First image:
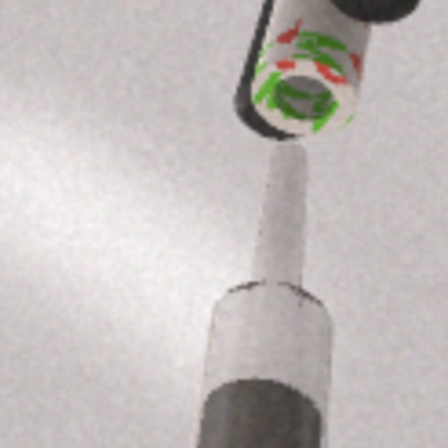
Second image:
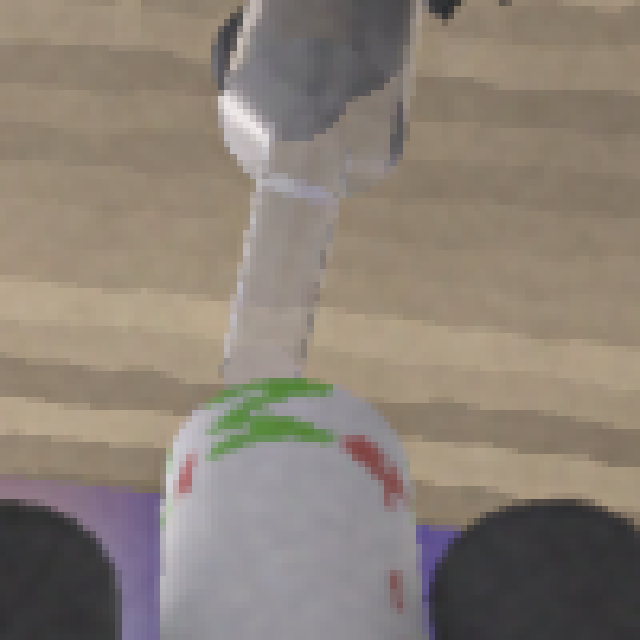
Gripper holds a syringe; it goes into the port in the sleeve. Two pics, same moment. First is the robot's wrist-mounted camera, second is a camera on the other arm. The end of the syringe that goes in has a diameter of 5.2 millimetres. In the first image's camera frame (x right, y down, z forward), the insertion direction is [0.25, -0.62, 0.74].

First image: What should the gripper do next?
Swing the syringe's back end 5° left and 7° away from the camera, pivoting on its tip. Move the syringe 1 mm towards the camera. Then guide it straight in.

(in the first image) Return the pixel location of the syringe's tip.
(289, 156)

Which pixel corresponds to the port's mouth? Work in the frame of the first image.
(303, 98)

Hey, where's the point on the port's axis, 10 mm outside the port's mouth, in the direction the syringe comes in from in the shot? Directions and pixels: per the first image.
(288, 161)

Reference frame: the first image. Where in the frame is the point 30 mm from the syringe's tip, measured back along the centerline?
(267, 367)

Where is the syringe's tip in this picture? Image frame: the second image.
(261, 374)

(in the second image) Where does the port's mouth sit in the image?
(287, 481)

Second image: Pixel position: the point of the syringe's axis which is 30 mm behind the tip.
(321, 77)

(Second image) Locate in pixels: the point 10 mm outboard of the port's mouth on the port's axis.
(284, 358)

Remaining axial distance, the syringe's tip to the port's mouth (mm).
8 mm

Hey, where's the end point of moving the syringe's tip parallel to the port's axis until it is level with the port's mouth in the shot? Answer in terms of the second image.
(263, 475)

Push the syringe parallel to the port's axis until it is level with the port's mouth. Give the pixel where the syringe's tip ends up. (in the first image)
(300, 106)

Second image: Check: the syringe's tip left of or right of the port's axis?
Left

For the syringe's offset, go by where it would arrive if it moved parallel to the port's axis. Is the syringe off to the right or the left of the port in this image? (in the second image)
The left
